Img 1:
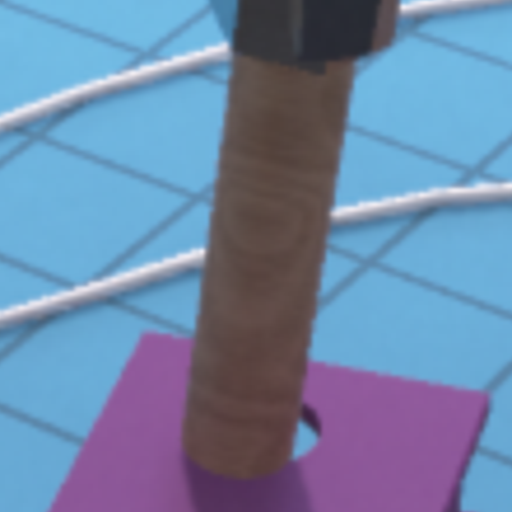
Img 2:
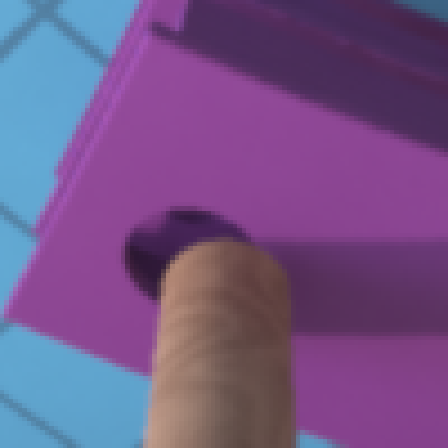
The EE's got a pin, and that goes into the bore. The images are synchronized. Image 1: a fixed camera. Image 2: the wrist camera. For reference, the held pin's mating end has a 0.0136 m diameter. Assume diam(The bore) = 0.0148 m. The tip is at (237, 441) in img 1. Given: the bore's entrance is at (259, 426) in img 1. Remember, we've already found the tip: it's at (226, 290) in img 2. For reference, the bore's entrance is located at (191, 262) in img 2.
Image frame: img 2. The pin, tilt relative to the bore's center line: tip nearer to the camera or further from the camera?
Further
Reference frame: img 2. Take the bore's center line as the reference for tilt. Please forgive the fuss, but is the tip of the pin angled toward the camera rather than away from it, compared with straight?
No
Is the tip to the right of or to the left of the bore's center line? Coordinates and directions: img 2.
Right
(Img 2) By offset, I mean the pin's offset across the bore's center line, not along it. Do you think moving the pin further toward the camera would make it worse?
No
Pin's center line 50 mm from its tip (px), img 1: (290, 82)
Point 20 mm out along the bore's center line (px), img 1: (265, 286)
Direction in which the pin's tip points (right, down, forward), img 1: [-0.07, 0.76, 0.65]
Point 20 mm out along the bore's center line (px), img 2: (173, 374)
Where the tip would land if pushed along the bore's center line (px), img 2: (227, 286)
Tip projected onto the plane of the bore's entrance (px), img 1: (237, 447)
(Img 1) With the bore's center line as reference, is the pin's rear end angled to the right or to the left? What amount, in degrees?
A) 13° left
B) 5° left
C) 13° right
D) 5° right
D
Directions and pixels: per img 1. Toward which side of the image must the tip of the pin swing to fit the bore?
Right
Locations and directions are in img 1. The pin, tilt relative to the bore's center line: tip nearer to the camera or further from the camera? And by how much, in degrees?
Further, 2°
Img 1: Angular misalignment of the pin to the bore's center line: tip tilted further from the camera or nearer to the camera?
Further
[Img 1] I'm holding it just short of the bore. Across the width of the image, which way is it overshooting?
To the left.
